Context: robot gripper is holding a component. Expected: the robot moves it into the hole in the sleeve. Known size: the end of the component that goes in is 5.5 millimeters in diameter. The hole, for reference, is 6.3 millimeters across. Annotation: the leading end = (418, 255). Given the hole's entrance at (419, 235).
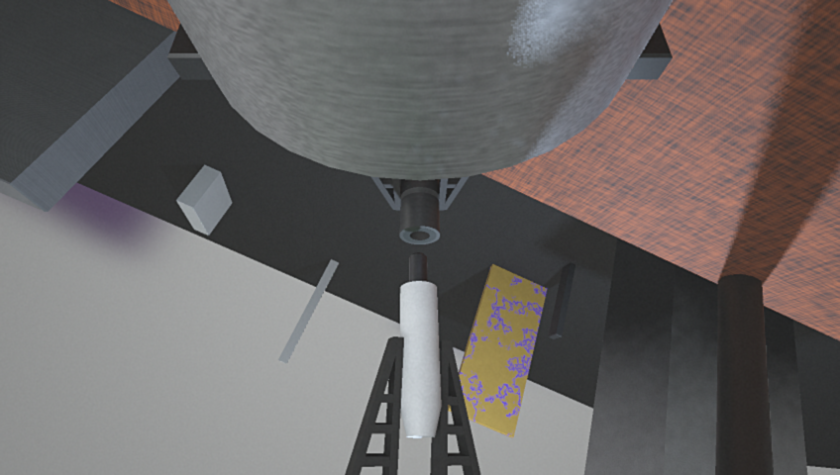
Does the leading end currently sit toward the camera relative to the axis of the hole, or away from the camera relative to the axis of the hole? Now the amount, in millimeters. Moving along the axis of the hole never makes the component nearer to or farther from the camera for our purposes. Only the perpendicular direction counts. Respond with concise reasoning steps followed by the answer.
Leading end at (418, 255), hole at (419, 235)
Gap along the axis ≈ 5.9 mm
Pushed straight in, it lands at (418, 238)
Its miss has a component of 2.7 px away from the camera
Scale that way ≈ 1.45 px/mm
Offset = 2.7 / 1.45 = 1.9 mm
So: Away, 1.9 mm
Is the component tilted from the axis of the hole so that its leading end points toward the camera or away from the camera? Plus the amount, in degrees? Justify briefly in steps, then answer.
If it were straight, the component would be seen about 65° from end-on
It's seen about 63° from end-on
Its rear end leans 65 - 63 = 2° toward the camera, so its leading end points away from the camera
So: Away, 2°
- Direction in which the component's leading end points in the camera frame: [-0.02, -0.87, 0.49]
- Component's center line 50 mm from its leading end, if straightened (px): (416, 434)
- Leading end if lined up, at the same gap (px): (419, 252)
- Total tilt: 3°
